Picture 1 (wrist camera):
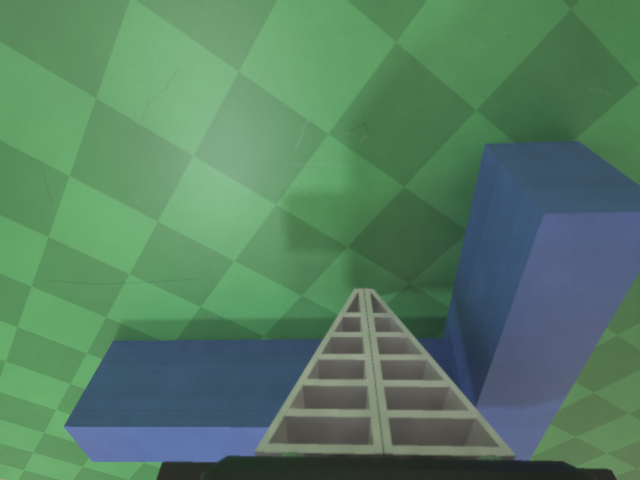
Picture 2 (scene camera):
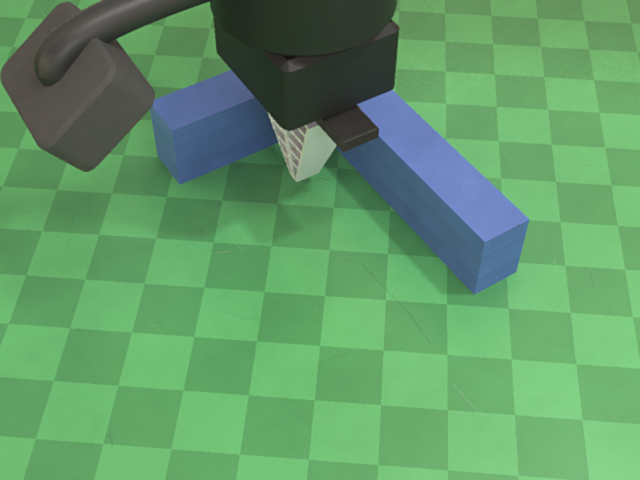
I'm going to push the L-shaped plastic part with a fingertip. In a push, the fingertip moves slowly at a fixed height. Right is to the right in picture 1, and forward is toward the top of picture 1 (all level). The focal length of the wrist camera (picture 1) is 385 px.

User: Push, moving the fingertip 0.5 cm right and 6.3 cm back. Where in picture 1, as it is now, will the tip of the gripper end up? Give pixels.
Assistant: (364, 407)

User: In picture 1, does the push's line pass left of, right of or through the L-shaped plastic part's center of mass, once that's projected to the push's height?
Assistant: Through it

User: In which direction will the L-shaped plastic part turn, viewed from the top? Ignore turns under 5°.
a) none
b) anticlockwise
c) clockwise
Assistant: a
